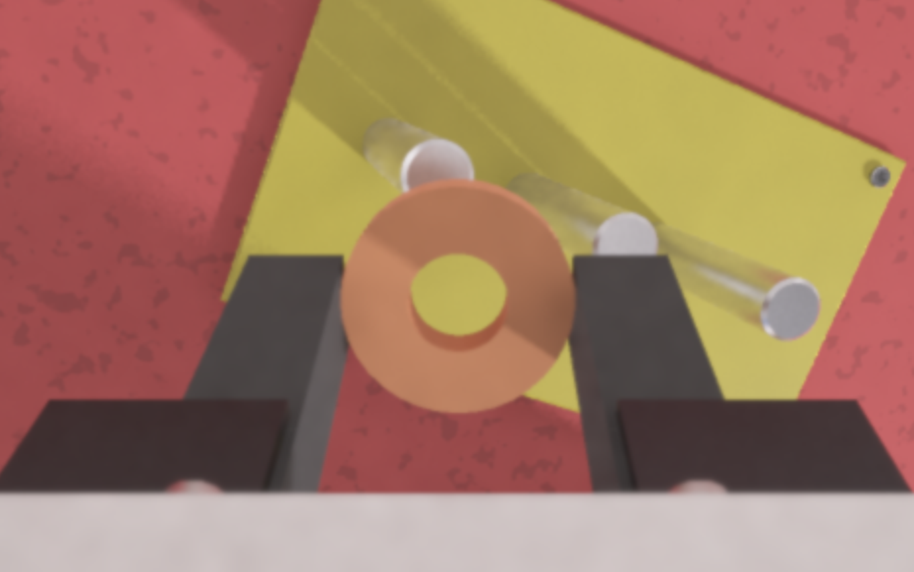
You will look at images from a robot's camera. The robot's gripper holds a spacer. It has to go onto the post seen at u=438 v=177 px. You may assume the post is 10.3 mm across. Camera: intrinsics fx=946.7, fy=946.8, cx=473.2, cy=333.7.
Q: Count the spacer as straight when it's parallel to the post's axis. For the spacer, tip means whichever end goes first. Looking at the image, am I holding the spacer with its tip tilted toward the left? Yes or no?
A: No
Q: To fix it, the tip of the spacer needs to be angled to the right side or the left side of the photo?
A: It needs to be angled to the left side.
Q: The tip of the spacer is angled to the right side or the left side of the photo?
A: It is angled to the right side.
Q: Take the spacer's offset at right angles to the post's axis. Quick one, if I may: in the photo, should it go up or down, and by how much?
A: Up, 12.3 mm
